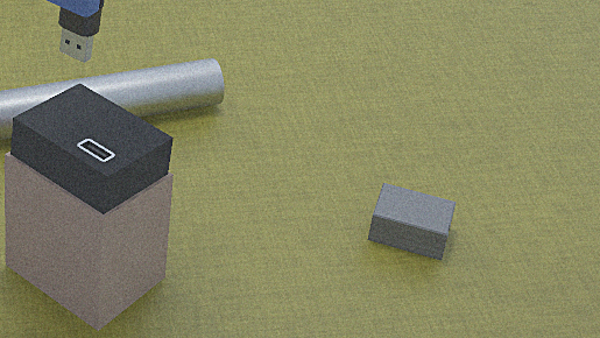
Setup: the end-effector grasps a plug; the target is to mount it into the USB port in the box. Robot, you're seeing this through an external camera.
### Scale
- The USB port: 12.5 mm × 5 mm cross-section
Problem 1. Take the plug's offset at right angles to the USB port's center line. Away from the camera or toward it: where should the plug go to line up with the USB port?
Toward it
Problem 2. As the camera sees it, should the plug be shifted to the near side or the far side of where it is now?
the near side
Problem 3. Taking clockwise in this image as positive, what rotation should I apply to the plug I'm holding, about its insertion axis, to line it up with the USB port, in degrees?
+7°
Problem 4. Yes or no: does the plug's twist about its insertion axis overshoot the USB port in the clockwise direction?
No
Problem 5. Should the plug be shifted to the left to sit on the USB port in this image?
No
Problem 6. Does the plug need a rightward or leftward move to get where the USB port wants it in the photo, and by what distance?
Rightward, 11.8 mm
